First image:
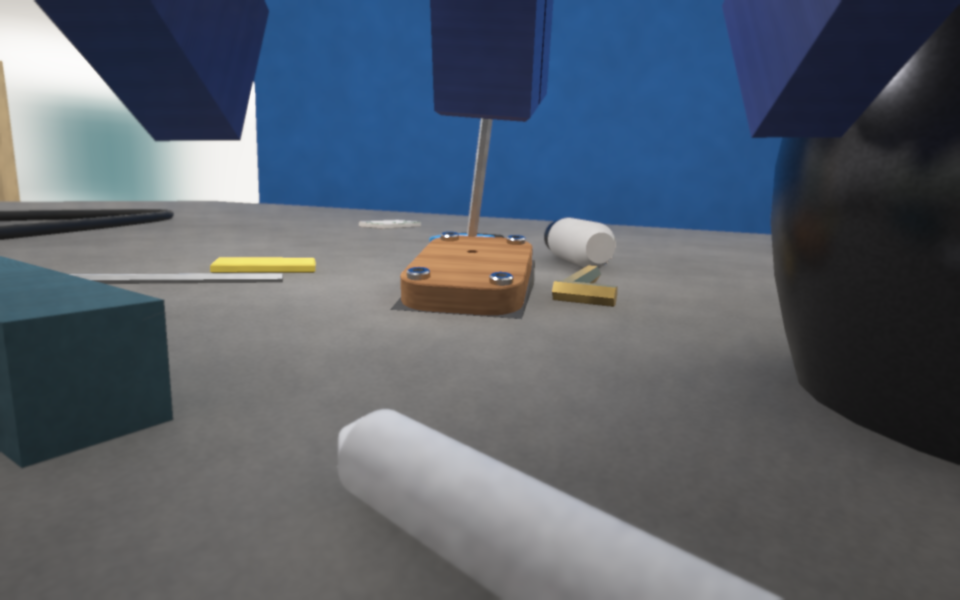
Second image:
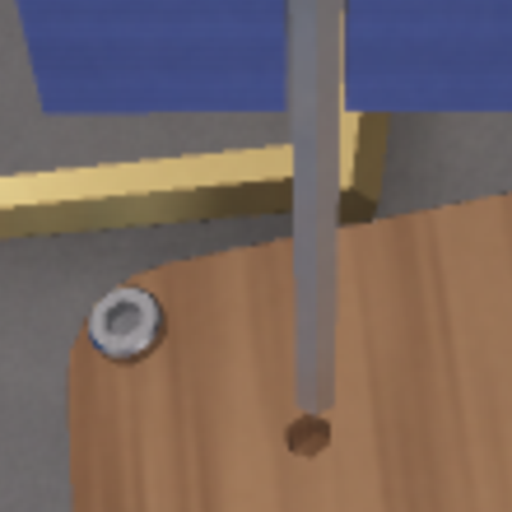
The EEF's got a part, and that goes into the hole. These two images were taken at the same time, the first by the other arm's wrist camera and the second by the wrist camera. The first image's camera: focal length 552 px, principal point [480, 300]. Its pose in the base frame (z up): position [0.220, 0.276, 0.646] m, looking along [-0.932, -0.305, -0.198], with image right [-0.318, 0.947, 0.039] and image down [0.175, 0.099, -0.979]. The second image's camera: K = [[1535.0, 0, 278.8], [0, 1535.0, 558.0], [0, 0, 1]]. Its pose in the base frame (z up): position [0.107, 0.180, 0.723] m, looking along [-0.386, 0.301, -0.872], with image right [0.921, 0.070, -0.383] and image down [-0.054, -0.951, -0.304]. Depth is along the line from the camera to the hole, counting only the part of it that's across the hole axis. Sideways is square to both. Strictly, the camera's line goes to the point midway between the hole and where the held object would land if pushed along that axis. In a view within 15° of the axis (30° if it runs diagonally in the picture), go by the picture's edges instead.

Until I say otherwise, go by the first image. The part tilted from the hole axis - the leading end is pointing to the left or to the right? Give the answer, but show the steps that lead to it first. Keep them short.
Leading end at [471, 235]
30 mm back along its center line: [485, 132]
If it were straight, that would be at [472, 126]
The difference has a component of 12.2 px to the right
At about 3.78 px/mm, that's 12.2 / 3.78 = 3.2 mm
Its back end leans asin(3.2 / 30) = 6° that way, so its leading end points to the left
Answer: Left
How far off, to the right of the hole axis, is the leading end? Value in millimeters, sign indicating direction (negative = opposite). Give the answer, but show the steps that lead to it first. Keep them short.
Leading end at [471, 235], hole at [472, 251]
Gap along the axis ≈ 5.4 mm
Pushed straight in, it lands at [471, 253]
Its miss has a component of 0.9 px to the left
Scale that way ≈ 3.39 px/mm
Offset = 0.9 / 3.39 = 0.3 mm
Answer: -0.3
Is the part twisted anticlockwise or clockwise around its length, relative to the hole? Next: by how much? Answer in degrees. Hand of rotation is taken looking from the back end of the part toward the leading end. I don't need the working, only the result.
6° clockwise
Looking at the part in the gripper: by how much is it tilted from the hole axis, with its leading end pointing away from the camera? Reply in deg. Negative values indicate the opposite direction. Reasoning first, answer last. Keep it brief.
If it were straight, the part would be seen about 76° from end-on
It's seen about 62° from end-on
Its back end leans 76 - 62 = 14° nearer to the camera, so its leading end points further from the camera
Answer: 14
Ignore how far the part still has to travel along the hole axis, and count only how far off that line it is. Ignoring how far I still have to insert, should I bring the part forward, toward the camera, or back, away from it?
I should bring it back.
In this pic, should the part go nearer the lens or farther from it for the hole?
Farther
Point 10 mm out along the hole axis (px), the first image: [472, 218]
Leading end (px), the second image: [315, 399]
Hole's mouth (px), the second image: [308, 435]
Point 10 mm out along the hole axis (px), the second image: [277, 374]
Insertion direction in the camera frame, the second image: [0.23, 0.34, 0.91]
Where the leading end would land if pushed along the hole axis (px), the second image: [331, 431]
